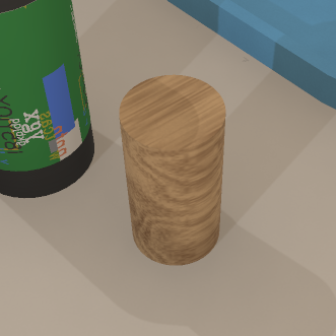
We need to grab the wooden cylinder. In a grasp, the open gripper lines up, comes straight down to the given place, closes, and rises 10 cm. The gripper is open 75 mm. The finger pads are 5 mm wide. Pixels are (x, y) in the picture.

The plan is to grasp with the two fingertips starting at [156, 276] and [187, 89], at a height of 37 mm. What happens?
It's held firmly, and lifts cleanly.
